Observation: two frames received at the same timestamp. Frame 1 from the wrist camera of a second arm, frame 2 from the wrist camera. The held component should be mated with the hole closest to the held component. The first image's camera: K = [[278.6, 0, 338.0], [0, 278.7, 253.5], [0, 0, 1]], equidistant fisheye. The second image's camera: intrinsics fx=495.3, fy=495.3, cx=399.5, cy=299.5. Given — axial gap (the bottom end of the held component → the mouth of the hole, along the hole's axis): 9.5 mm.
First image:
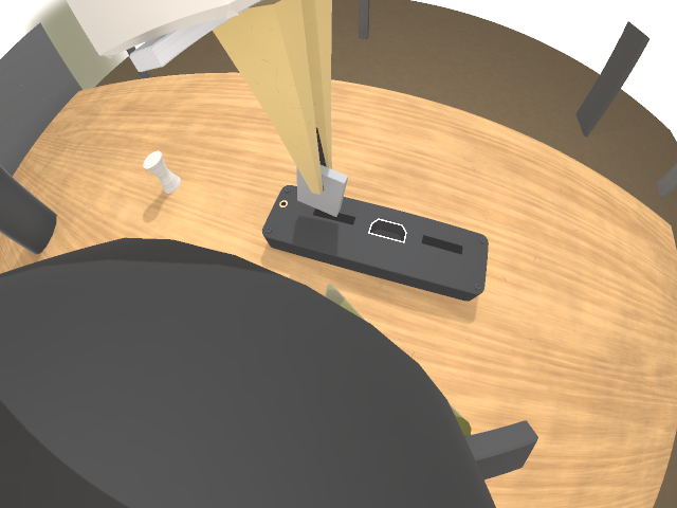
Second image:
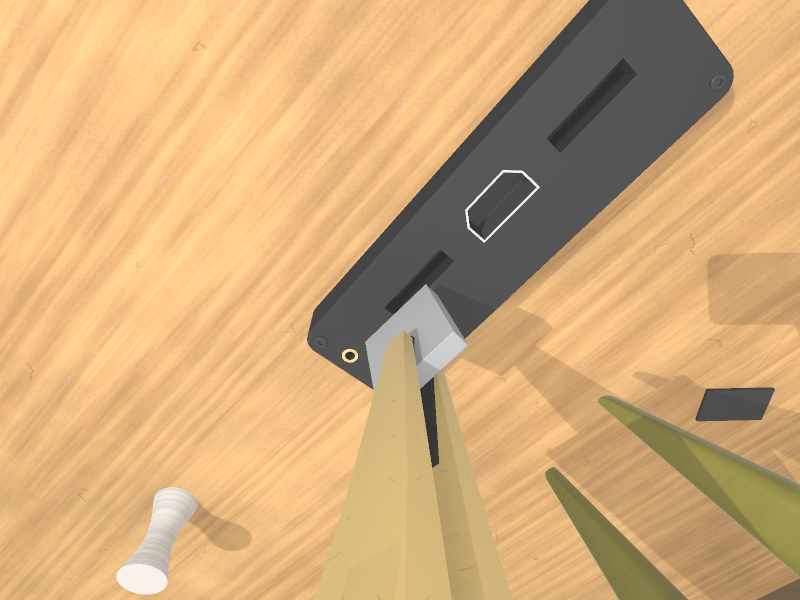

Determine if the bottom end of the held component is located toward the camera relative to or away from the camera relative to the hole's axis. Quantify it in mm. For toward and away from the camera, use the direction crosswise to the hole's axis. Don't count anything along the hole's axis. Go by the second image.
Away, 7.1 mm
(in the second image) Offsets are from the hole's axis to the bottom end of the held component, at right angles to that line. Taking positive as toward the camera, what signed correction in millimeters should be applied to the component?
+7.1 mm
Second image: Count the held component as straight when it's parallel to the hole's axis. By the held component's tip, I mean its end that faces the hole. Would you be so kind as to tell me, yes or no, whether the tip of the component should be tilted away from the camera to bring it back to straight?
No
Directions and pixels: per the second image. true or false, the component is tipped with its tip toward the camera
false
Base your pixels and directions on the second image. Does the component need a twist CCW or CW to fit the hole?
It needs a 6° twist CCW.
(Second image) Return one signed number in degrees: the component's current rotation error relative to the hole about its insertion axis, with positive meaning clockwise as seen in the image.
6
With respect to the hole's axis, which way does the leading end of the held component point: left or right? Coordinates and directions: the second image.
Left
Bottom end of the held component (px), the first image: [318, 205]
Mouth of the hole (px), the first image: [334, 215]
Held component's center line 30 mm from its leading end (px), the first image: [321, 179]
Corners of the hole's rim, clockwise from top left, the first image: [315, 207], [355, 217], [353, 225], [312, 215]
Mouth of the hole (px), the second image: [418, 285]
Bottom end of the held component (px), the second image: [401, 318]
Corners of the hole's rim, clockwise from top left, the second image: [440, 249], [454, 261], [398, 318], [384, 308]
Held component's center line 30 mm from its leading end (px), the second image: [416, 359]
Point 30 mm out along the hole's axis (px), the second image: [425, 329]
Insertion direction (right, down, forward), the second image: [-0.04, -0.46, 0.88]
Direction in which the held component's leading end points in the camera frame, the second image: [-0.14, -0.35, 0.93]
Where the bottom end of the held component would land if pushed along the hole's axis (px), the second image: [400, 305]
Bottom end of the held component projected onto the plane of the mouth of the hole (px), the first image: [320, 212]
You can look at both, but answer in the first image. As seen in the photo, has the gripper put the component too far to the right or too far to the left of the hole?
It has put it too far to the left.
